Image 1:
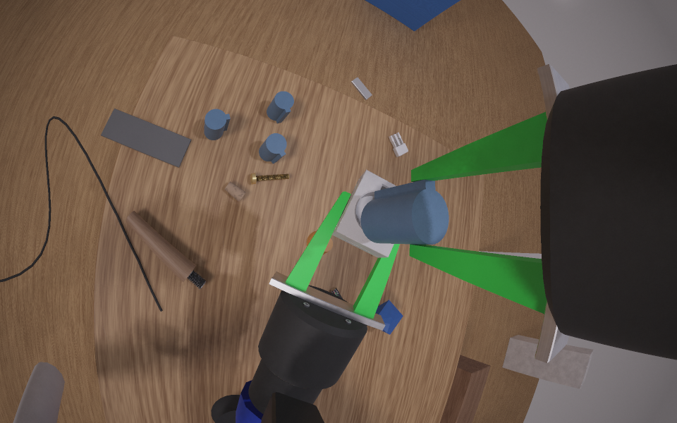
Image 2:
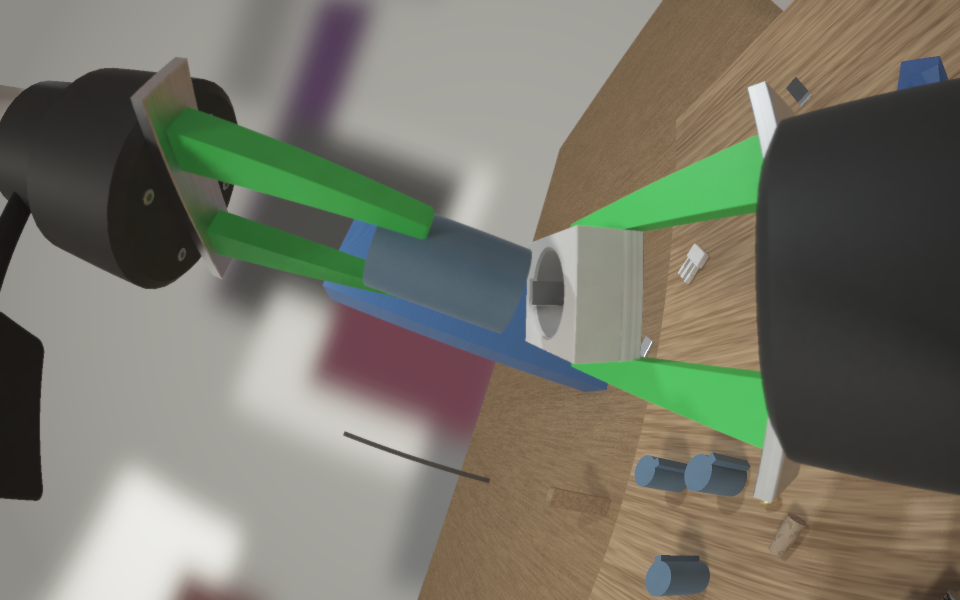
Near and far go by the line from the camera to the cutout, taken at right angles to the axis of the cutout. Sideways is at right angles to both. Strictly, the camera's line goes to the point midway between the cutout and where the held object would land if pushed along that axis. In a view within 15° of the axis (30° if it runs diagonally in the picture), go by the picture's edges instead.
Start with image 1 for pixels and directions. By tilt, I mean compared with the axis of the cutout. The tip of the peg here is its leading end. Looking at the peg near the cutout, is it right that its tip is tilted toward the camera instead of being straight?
Yes

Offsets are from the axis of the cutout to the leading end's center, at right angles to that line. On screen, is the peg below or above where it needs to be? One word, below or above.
below

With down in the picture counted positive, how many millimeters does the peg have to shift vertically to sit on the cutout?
-5.6 mm

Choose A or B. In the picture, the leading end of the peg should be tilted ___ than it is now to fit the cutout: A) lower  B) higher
A

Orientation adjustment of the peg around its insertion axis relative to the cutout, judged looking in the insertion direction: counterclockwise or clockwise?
clockwise

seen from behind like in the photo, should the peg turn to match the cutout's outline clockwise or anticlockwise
clockwise

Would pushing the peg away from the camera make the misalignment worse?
No

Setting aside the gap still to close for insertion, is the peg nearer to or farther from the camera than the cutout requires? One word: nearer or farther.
nearer

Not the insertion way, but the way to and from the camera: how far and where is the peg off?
6.7 mm too close to the camera
